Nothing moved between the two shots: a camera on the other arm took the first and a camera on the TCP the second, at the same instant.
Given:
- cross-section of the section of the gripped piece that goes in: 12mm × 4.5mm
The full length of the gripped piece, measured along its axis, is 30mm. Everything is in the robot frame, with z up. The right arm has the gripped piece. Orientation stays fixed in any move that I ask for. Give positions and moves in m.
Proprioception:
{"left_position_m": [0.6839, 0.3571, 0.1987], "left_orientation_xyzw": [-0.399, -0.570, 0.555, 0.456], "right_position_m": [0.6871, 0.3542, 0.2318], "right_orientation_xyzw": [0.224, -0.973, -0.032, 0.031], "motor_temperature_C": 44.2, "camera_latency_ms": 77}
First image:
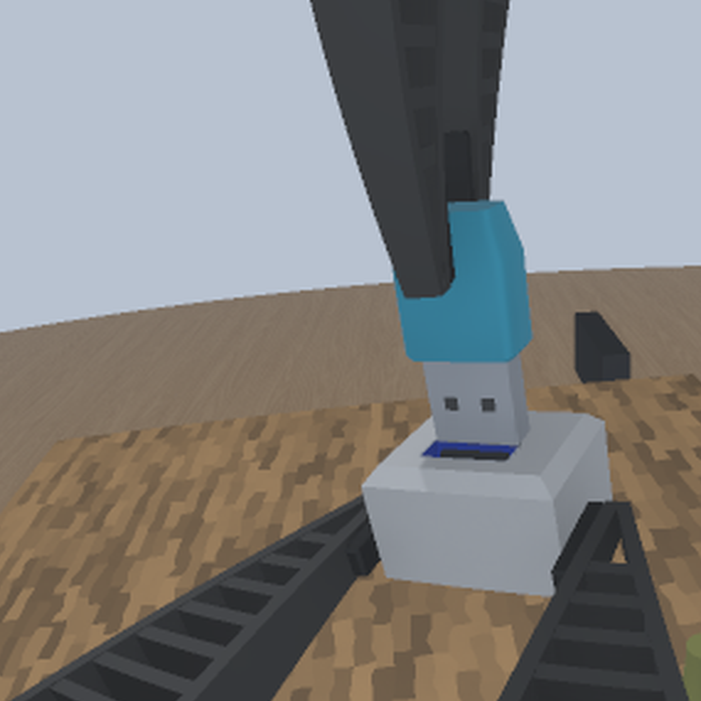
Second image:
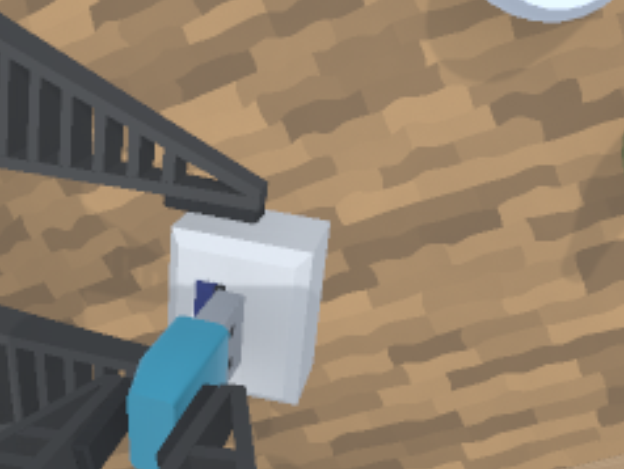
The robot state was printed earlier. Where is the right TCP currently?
[0.6871, 0.3542, 0.2318]
